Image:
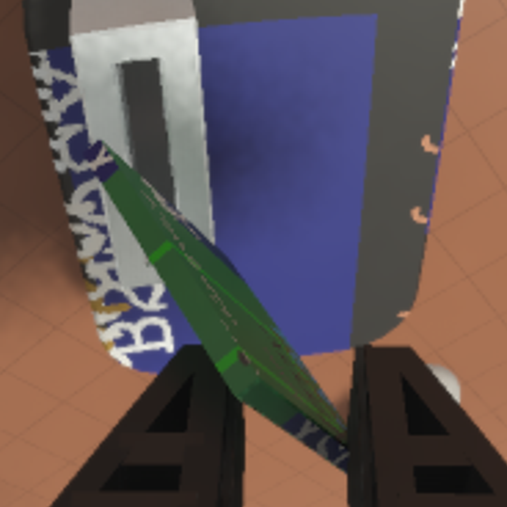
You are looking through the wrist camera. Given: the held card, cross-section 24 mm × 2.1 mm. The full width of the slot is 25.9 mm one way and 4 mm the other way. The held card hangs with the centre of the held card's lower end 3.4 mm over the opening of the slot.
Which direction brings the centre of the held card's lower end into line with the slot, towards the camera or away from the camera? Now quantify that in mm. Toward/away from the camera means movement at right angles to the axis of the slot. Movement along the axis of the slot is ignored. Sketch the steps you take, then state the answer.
Leading end at (161, 208), slot at (152, 170)
Gap along the axis ≈ 3.4 mm
Pushed straight in, it lands at (159, 188)
Its miss has a component of 18.7 px away from the camera
Scale that way ≈ 7.63 px/mm
Offset = 18.7 / 7.63 = 2.5 mm
Final answer: 2.5 mm towards
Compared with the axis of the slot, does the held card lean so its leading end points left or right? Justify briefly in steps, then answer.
Leading end at (161, 208)
30 mm back along its center line: (307, 423)
If it were straight, that would be at (194, 452)
The difference has a component of 117.7 px right
At about 12.7 px/mm, that's 117.7 / 12.7 = 9.3 mm
Its rear end leans asin(9.3 / 30) = 18° that way, so its leading end points left
Final answer: left
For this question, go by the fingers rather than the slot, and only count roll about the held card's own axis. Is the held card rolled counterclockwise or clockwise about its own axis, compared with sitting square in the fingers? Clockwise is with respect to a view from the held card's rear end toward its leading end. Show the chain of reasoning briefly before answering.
Across its leading end, its midline runs from (153, 215) to (169, 202)
Square in the fingers, that would run from (152, 212) to (171, 205)
So it's rolled about 29° counterclockwise
Final answer: counterclockwise
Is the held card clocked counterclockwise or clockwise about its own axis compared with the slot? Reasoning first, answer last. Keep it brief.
Across its leading end, its midline runs from (153, 215) to (169, 202)
Matched to the slot, that would run from (152, 212) to (171, 205)
So it's rolled about 29° counterclockwise
Final answer: counterclockwise
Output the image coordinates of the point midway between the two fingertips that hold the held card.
(296, 394)
